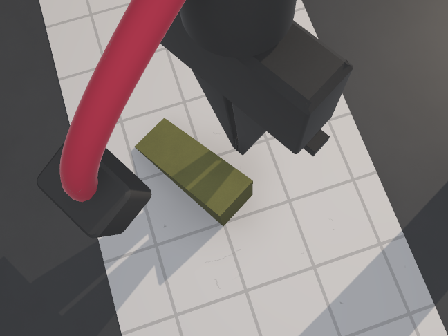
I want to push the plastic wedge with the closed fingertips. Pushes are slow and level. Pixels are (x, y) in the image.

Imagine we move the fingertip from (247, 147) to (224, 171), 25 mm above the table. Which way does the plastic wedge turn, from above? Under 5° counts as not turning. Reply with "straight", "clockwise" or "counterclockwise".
clockwise
